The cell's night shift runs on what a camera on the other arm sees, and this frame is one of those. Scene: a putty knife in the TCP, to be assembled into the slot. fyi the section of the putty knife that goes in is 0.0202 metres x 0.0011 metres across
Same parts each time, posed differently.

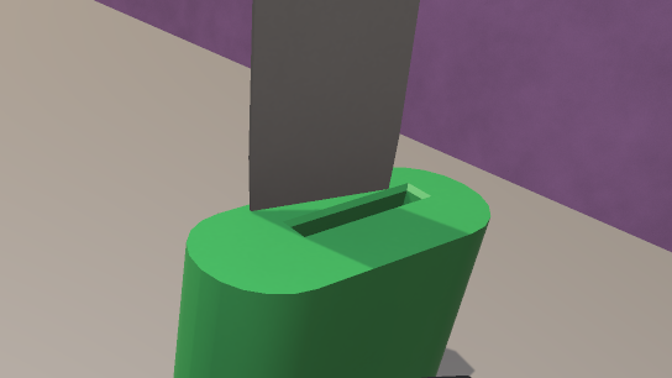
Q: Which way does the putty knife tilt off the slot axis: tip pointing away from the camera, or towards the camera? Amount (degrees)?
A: away, 5°

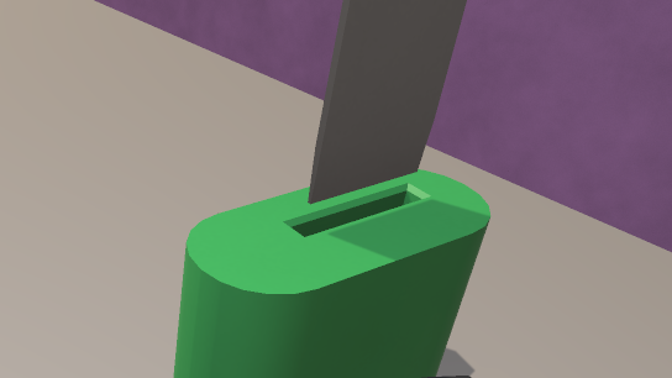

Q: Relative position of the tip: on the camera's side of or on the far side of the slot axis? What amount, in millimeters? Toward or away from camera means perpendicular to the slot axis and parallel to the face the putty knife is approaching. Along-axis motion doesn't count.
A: 0.0 mm

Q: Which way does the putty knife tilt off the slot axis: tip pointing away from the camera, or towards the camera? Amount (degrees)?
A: 0°
